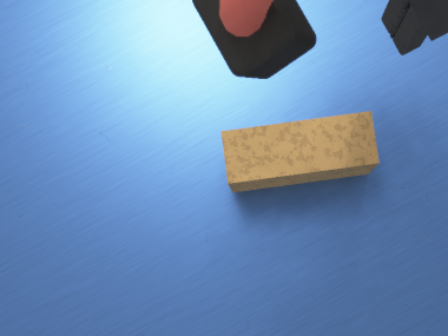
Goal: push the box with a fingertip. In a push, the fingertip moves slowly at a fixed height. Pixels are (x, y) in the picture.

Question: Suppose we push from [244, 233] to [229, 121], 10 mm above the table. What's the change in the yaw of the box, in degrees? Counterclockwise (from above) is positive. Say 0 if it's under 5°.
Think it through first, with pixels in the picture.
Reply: In the picture, it goes mostly up.
The center of mass is at [298, 153]. Projected to the push's height, it's at [297, 157].
The push's line passes left of the center of mass.
Pushing up, left of the center of mass, turns it clockwise.
Answer: -47
